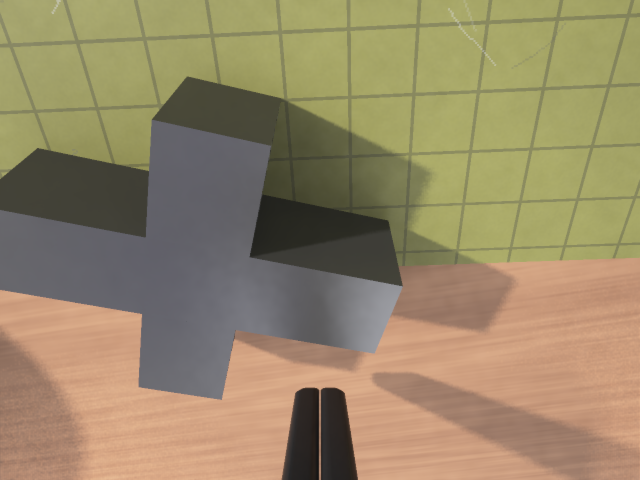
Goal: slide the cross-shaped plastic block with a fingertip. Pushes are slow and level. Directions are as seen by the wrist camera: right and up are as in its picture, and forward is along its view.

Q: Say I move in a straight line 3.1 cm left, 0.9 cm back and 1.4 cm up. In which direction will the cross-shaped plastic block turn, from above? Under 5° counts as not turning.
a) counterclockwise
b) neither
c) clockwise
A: c
